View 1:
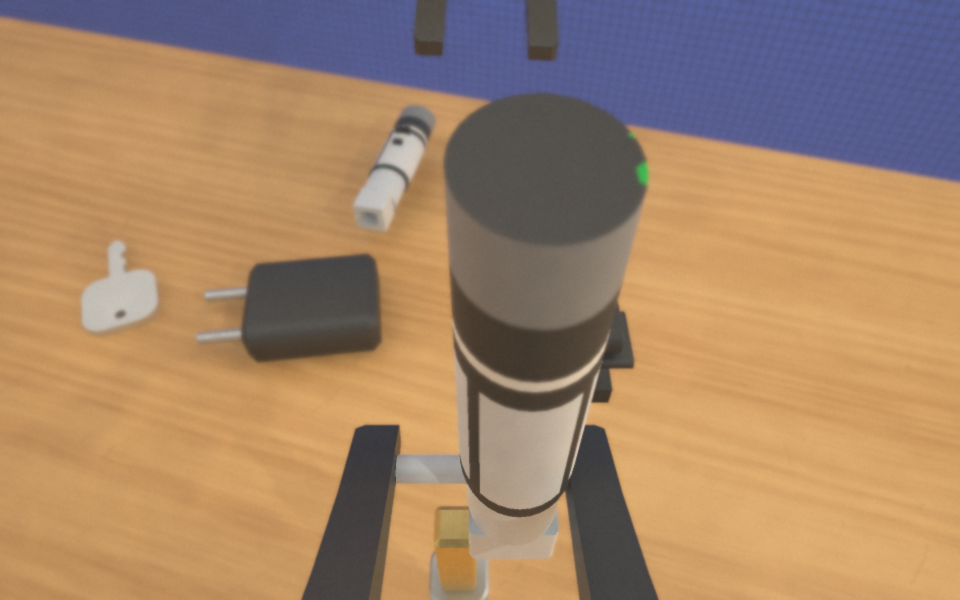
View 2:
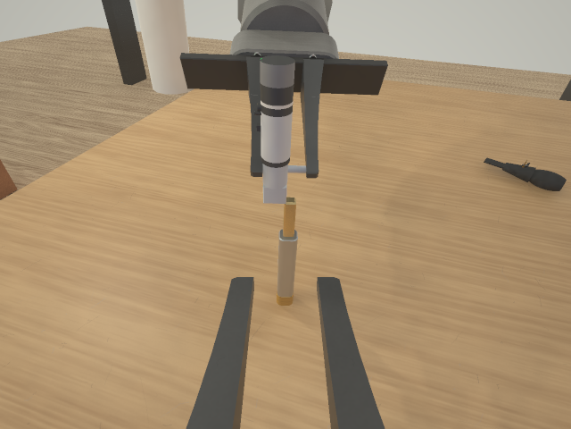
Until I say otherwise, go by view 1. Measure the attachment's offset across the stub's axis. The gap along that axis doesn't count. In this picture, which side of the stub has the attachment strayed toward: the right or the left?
It has strayed toward the right.
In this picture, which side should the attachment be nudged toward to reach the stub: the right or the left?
It should be nudged toward the left.
